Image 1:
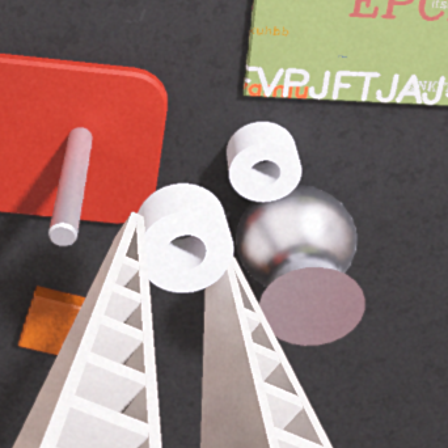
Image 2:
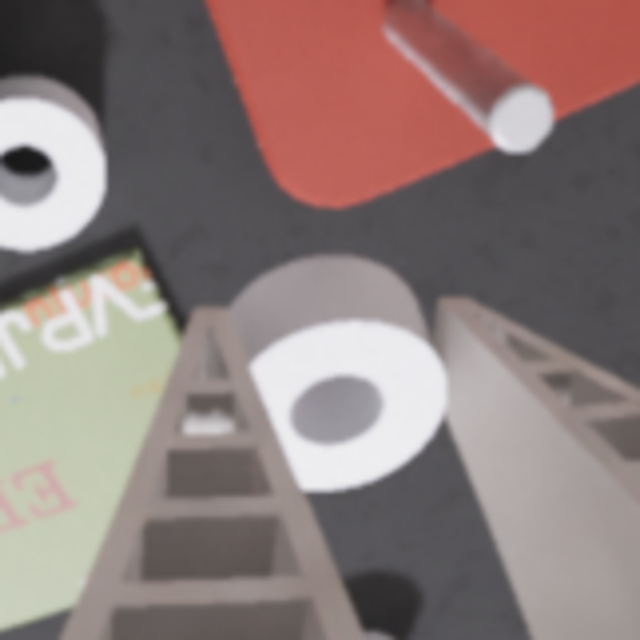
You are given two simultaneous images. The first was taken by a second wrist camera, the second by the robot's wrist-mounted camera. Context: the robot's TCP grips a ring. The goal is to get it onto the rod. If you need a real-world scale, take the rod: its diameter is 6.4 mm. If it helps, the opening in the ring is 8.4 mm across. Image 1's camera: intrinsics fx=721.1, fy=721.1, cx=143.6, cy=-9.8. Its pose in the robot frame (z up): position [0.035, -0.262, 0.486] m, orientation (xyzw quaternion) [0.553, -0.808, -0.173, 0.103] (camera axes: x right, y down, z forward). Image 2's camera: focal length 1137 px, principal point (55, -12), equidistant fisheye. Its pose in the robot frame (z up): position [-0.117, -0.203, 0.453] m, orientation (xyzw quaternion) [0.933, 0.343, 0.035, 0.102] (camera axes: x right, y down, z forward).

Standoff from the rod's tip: 4.2 mm
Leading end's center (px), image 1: (180, 222)
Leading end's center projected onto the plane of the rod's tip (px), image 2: (309, 317)
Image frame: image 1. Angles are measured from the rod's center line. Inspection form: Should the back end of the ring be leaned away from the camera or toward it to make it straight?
The back end should be leaned 6.6° away from the camera.
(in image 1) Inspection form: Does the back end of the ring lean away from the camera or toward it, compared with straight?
The back end leans 6.6° toward the camera.
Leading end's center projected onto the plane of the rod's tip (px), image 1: (179, 209)
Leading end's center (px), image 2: (318, 339)
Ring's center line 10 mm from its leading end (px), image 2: (336, 410)
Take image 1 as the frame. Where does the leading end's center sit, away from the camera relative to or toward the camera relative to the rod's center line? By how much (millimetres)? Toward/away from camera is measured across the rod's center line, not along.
10.1 mm toward
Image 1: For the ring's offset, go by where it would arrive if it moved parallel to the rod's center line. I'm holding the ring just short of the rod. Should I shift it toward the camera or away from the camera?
I should shift it away from the camera.
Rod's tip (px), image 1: (62, 236)
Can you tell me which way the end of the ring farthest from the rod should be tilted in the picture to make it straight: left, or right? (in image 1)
Left
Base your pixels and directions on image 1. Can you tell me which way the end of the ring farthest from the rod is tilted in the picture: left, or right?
Right
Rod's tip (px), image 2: (524, 120)
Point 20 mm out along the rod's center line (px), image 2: (618, 202)
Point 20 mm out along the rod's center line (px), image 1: (49, 307)
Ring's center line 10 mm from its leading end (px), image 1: (185, 252)
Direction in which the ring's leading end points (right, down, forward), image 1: [-0.07, -0.29, 0.95]
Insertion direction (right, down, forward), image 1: [0.02, -0.39, 0.92]
